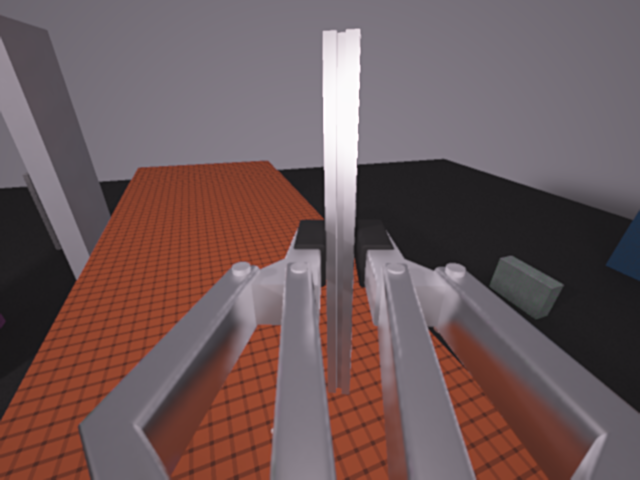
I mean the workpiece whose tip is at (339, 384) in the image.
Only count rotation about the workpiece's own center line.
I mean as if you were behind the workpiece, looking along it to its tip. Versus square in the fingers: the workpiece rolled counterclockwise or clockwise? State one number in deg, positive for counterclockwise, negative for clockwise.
-7.0
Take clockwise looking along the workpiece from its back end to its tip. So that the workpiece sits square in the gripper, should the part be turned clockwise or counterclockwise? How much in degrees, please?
counterclockwise, 7.0°
